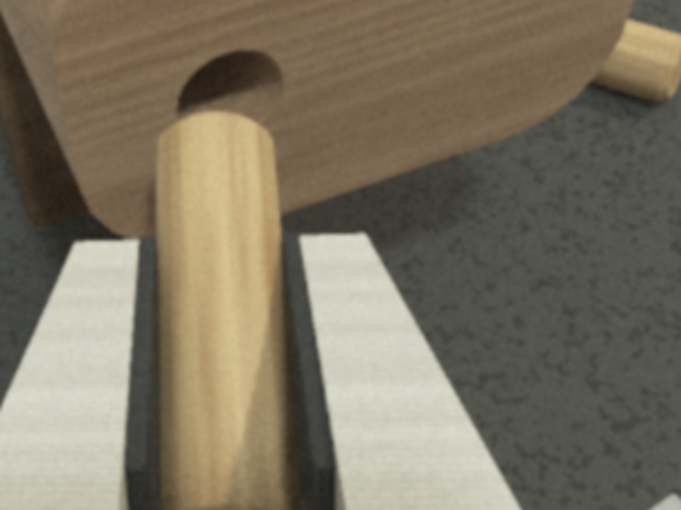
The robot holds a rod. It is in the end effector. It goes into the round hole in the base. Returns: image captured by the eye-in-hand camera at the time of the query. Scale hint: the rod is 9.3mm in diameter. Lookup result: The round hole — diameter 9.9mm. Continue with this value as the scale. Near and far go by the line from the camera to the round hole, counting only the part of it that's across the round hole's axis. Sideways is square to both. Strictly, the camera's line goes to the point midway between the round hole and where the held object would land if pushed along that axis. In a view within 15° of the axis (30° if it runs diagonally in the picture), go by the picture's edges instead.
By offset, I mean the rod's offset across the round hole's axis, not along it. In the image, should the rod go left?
No
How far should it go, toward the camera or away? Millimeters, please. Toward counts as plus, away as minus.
-3.1 mm
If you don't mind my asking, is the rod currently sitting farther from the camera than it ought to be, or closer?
closer
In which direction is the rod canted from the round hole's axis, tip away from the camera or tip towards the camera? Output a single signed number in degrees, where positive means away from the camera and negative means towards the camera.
-4
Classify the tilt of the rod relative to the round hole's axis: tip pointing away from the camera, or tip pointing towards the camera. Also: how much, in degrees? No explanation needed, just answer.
Towards, 4°
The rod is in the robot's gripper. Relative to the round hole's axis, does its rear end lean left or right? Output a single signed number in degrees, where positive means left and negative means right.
23
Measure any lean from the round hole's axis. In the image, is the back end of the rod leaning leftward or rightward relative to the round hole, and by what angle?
Leftward, 23°
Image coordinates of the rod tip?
[214, 138]
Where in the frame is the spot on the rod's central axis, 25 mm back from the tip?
[228, 443]
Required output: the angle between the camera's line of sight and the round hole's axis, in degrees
45°
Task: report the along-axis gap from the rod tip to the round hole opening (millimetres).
6.2 mm
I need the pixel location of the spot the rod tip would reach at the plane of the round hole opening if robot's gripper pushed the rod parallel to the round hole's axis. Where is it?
[186, 92]
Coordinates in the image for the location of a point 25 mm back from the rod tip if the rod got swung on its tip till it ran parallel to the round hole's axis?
[360, 380]
